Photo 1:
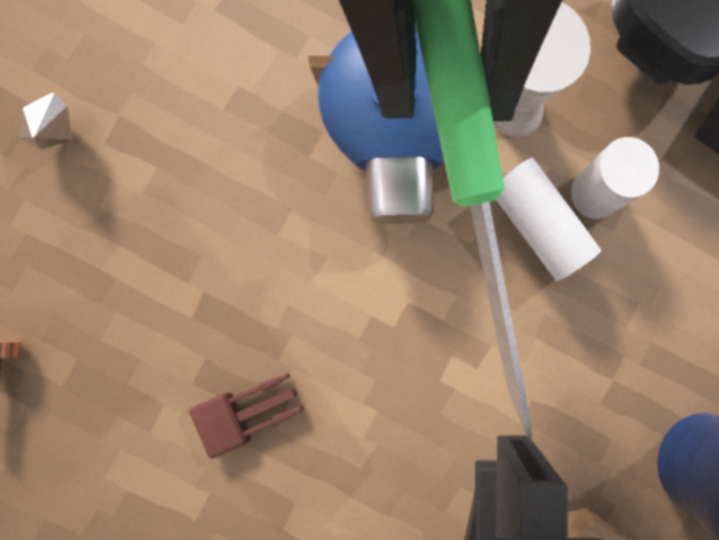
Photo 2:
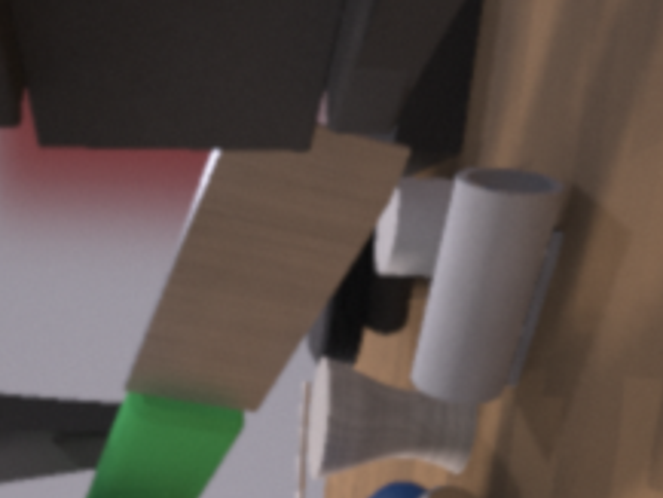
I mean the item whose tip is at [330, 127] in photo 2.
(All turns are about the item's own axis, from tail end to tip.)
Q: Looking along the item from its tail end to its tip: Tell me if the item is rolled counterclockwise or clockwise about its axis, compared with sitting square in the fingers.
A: counterclockwise
